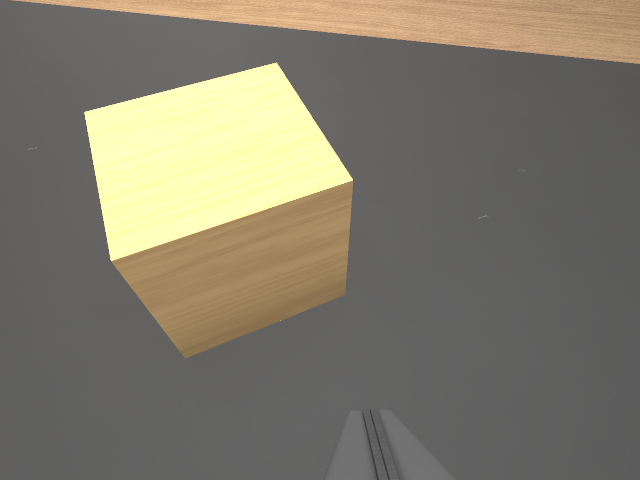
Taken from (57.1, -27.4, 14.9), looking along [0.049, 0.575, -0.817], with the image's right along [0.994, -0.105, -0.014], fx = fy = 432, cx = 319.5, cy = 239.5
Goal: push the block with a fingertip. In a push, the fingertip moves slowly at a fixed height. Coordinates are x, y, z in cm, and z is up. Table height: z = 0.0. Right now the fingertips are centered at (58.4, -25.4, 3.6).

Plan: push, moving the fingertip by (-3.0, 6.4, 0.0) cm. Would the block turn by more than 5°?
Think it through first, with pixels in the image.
The push goes from (370, 434) to (245, 233).
In the image, it goes mostly up.
The center of mass is at (229, 214). Projected to the push's height, it's at (227, 207).
The push's line passes through the center of mass.
Pushing up, through the center of mass, slides it with almost no turn.
Answer: No.
